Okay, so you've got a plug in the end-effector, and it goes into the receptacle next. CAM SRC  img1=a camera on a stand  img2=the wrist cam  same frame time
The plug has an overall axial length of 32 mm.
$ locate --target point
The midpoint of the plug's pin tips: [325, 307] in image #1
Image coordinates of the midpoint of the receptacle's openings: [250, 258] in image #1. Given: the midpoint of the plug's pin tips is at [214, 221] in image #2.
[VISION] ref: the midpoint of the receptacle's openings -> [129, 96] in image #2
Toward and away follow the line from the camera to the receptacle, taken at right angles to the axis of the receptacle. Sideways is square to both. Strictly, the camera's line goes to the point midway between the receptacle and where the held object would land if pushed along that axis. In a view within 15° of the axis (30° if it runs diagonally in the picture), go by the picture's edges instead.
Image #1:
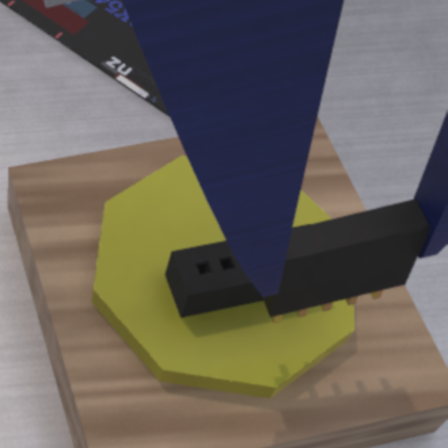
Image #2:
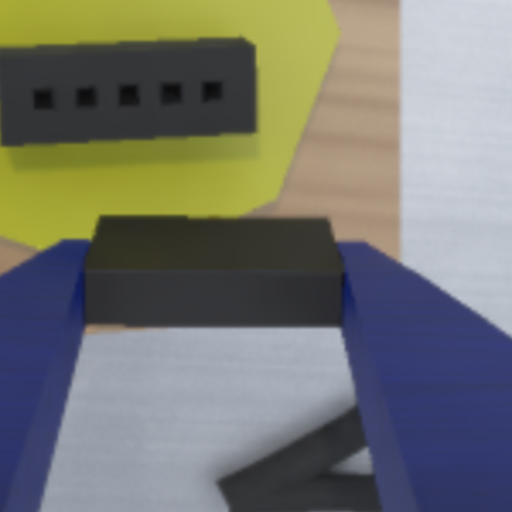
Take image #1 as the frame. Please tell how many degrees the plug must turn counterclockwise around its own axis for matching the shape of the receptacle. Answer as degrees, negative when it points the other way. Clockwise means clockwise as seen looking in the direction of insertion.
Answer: 2
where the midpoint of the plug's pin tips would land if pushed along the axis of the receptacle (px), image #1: [321, 314]
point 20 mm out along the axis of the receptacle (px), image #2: [148, 123]
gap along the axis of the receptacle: 2.9 mm
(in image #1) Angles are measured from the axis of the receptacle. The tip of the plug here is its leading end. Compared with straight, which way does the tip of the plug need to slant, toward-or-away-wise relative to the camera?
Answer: Toward the camera
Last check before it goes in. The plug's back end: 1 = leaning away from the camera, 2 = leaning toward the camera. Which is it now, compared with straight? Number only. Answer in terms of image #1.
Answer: 2
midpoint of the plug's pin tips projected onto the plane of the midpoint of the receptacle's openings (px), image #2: [210, 216]
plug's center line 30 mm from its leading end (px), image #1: [348, 234]
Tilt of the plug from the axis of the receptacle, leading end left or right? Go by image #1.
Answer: right
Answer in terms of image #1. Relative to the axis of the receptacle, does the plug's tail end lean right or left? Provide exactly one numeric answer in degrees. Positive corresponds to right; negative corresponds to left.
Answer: -6
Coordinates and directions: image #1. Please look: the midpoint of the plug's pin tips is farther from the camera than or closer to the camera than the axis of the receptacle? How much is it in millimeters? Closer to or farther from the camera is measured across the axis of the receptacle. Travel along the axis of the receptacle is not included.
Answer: closer, 4.8 mm
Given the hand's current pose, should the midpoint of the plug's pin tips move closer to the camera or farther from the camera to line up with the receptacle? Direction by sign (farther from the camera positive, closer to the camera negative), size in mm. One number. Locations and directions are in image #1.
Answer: 4.8
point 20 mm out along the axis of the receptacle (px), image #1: [272, 205]
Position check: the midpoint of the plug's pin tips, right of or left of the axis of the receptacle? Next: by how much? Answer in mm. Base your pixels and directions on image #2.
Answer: right, 9.8 mm
